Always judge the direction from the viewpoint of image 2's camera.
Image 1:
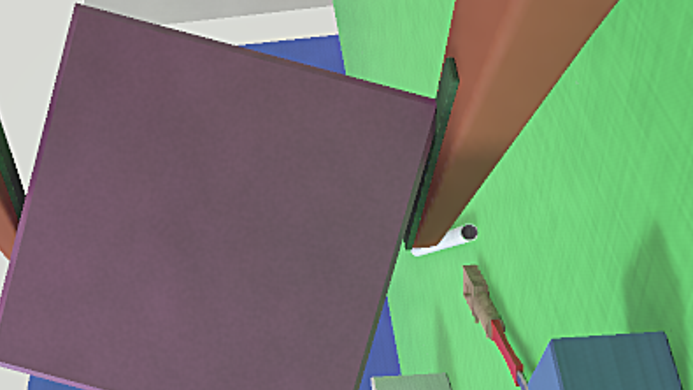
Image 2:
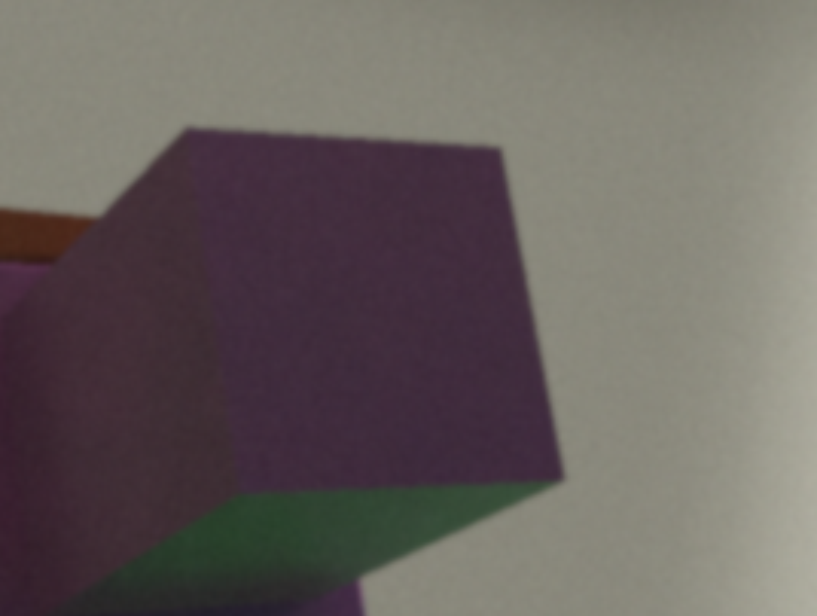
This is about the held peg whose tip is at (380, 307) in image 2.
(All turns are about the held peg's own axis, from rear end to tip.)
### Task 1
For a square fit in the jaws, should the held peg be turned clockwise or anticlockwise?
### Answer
Clockwise
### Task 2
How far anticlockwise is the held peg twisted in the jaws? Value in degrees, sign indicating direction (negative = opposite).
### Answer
17.6
